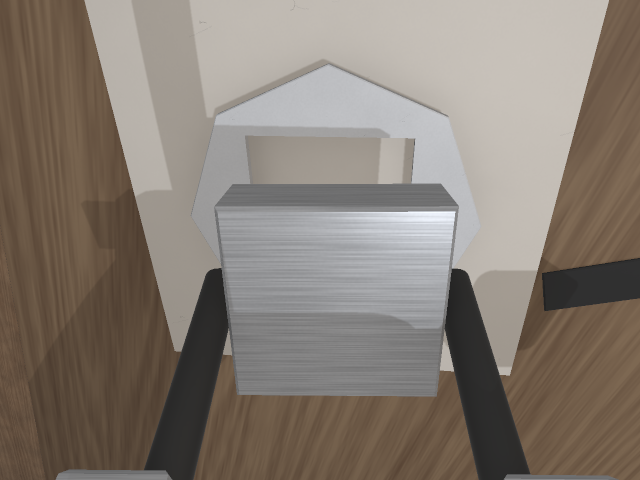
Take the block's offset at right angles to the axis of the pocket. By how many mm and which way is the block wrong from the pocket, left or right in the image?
6.7 mm right
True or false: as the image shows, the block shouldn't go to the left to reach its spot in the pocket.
False
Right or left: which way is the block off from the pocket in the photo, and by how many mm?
Right, 6.7 mm
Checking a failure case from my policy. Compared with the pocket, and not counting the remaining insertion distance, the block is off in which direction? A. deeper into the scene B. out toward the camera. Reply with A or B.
B
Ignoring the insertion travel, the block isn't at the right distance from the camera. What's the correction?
Move it farther from the camera.
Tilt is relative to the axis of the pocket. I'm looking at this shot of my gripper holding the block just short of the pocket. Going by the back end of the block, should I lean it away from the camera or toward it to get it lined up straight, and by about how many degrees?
Away from the camera, 6.8°
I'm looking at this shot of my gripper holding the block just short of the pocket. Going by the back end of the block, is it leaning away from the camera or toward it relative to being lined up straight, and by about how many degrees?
Toward the camera, 6.8°
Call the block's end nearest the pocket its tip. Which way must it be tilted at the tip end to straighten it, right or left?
right
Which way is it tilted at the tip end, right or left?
left
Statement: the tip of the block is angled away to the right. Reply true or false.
false
